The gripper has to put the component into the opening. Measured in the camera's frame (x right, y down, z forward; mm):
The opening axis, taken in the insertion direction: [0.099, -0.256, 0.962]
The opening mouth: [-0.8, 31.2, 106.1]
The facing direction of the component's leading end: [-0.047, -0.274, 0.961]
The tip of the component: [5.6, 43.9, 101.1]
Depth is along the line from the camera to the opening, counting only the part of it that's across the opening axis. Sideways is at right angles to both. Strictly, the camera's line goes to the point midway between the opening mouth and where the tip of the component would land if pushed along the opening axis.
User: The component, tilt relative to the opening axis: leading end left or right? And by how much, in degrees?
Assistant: Left, 8 degrees
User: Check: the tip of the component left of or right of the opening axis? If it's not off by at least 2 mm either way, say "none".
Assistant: Right
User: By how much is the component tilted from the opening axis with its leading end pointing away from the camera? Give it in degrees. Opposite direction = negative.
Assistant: 0
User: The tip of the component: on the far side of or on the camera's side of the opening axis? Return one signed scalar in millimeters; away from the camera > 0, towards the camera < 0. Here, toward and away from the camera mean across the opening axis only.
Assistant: 10
